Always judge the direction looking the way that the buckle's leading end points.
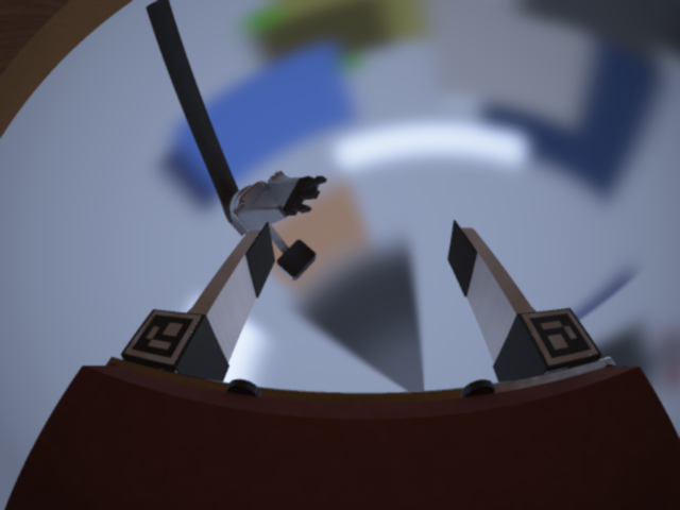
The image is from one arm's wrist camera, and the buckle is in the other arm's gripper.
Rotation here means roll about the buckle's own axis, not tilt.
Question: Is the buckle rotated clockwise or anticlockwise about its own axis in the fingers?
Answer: clockwise
